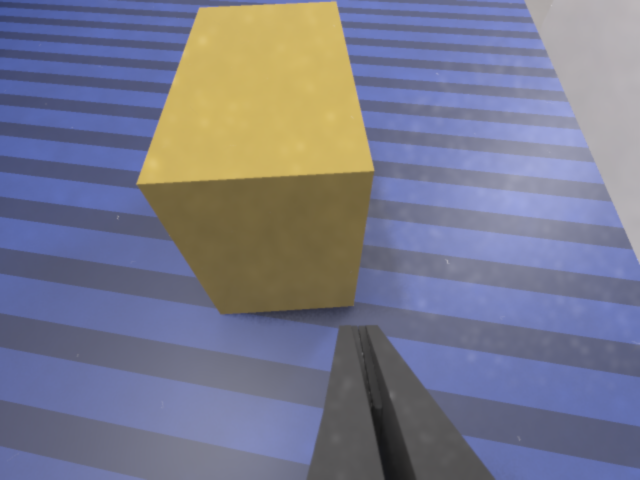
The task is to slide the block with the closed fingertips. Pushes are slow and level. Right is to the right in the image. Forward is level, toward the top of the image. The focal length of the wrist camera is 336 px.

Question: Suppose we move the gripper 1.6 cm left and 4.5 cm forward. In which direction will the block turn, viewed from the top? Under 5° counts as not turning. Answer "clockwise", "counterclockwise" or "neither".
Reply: neither
